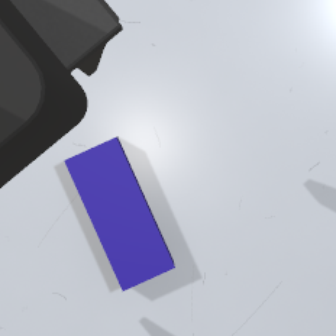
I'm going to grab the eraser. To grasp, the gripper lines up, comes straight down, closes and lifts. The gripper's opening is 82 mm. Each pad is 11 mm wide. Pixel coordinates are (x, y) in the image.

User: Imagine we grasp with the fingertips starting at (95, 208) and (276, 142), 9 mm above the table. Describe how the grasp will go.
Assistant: A finger hits the eraser on the way in.
